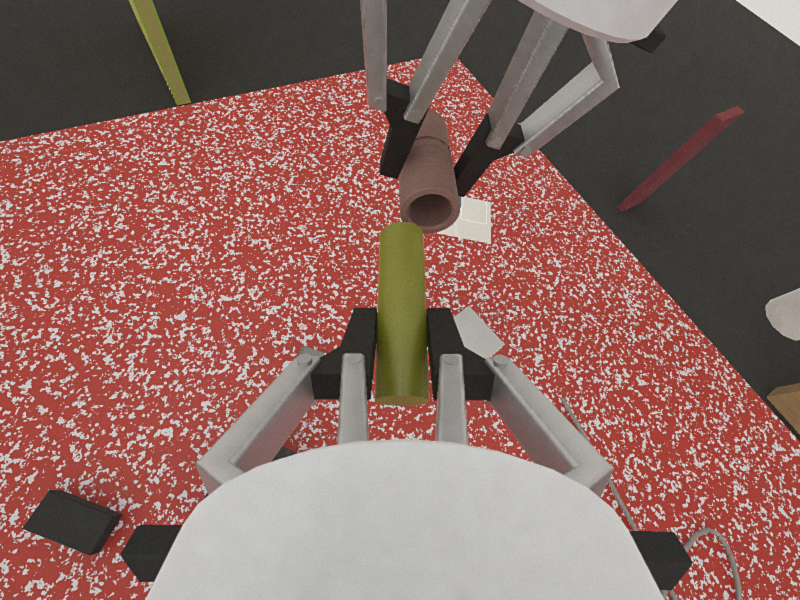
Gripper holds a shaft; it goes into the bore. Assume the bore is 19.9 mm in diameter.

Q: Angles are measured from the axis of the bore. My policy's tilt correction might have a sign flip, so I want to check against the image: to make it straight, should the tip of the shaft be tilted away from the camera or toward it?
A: The tip should be tilted away from the camera.

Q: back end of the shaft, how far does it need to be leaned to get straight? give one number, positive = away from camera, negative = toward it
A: -6°

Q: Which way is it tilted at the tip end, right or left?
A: right

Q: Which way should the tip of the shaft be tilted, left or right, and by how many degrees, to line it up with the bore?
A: Left, 2 degrees

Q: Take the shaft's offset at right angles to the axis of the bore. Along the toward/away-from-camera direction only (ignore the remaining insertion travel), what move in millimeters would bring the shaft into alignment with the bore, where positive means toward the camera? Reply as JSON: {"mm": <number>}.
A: {"mm": 2.1}

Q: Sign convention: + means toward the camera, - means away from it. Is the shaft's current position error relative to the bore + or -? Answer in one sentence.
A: The error is -.

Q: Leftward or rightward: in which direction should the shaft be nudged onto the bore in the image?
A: Rightward
